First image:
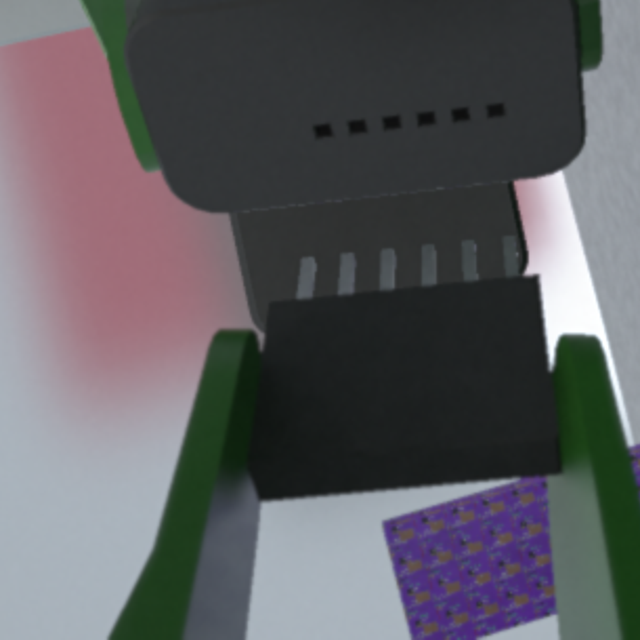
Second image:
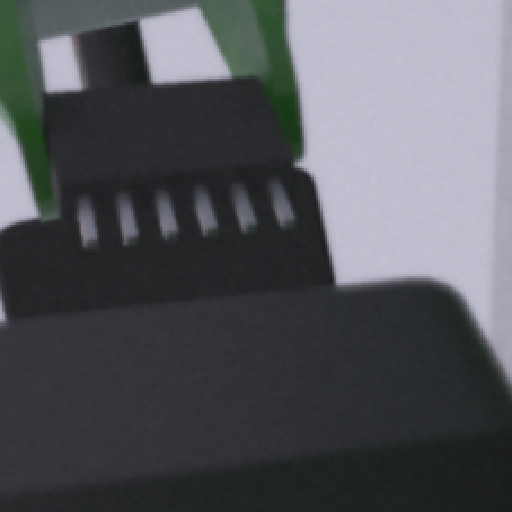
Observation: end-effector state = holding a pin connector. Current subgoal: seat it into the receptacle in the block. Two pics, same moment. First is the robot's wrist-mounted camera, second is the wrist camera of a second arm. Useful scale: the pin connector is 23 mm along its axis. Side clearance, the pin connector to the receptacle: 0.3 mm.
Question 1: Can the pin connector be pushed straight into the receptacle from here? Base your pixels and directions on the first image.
Yes. It's lined up and straight, so slide it straight in.
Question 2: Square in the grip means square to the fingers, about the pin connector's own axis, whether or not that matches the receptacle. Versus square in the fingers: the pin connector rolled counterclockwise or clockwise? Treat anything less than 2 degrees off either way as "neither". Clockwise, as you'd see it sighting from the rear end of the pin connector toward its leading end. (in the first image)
counterclockwise
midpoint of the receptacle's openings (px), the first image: (409, 121)
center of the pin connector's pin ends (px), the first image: (408, 251)
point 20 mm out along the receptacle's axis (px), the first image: (408, 255)
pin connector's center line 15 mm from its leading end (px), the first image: (406, 383)
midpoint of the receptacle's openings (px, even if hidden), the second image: (237, 387)
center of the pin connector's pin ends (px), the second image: (191, 234)
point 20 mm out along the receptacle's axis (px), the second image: (190, 230)
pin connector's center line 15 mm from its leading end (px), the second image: (163, 143)
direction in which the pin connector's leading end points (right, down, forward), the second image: [0.19, 0.56, -0.81]
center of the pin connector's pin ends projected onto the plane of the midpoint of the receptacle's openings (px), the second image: (237, 388)
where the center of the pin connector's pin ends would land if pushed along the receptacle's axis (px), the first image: (409, 121)
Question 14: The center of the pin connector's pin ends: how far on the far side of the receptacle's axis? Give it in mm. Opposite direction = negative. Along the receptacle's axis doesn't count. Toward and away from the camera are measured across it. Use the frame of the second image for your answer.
0.1
